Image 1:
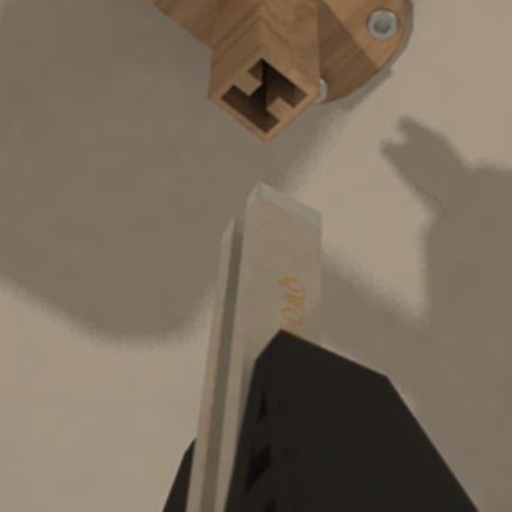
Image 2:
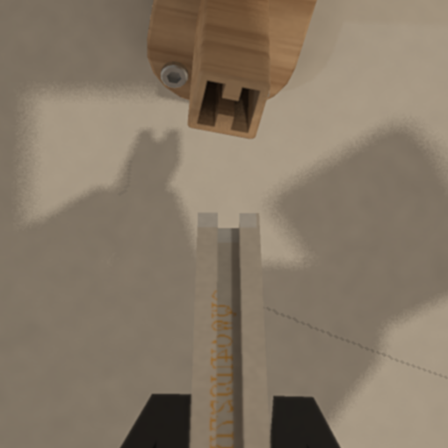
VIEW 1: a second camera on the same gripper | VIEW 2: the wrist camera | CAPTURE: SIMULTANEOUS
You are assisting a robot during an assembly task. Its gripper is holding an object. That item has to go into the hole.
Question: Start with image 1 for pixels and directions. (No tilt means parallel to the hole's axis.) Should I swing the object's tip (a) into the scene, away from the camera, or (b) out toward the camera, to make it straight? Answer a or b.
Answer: b

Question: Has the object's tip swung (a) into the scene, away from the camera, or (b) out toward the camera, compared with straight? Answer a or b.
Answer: a

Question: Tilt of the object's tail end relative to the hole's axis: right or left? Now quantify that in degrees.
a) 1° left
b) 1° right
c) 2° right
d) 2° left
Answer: d

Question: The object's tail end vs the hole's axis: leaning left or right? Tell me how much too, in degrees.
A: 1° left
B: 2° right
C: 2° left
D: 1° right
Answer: C

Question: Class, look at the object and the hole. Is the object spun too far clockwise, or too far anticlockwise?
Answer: anticlockwise
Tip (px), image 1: (272, 220)
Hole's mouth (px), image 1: (263, 96)
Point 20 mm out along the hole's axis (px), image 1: (260, 197)
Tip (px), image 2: (228, 234)
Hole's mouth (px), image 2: (228, 107)
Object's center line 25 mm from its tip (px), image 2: (229, 404)
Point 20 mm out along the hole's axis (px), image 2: (224, 205)
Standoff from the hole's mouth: 23.7 mm
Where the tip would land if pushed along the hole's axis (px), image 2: (231, 114)
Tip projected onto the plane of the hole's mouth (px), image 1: (274, 97)

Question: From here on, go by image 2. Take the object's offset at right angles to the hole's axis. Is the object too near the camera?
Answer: No

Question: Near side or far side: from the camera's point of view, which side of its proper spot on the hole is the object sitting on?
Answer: Far side
